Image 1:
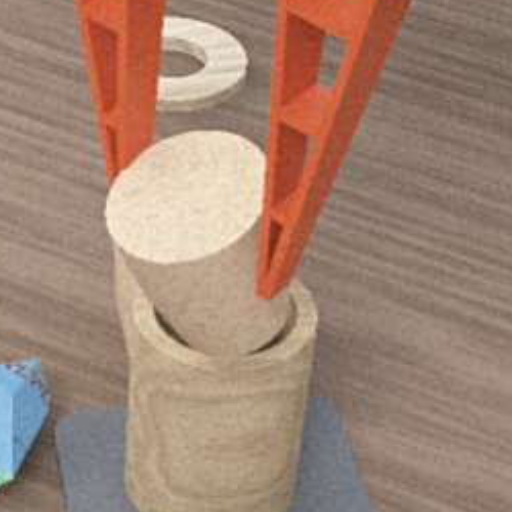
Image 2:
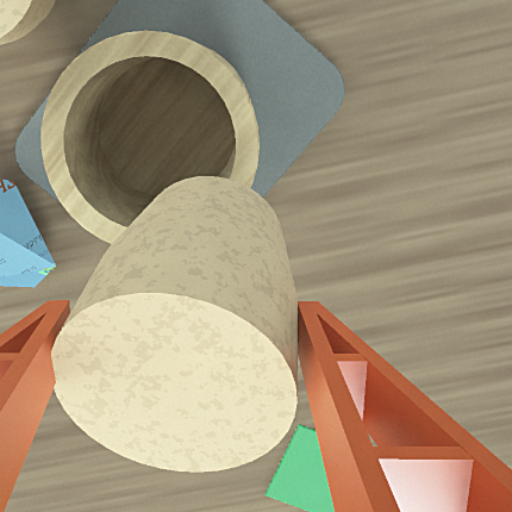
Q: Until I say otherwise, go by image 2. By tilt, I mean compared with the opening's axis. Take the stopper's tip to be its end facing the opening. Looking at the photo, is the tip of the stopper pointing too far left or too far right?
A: It's pointing too far right.
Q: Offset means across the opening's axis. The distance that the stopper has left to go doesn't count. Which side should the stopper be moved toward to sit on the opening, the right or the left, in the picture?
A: left
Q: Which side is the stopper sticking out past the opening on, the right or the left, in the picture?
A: right
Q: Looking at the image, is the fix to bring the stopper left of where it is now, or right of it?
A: The fix is to bring it left.
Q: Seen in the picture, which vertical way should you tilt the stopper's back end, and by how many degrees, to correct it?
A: Up, 21°
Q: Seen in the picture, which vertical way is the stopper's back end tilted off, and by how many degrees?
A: Down, 21°
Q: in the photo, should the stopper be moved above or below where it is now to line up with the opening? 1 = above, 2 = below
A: 1
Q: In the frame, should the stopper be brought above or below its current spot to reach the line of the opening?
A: Above
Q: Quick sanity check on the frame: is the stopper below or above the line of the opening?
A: Below
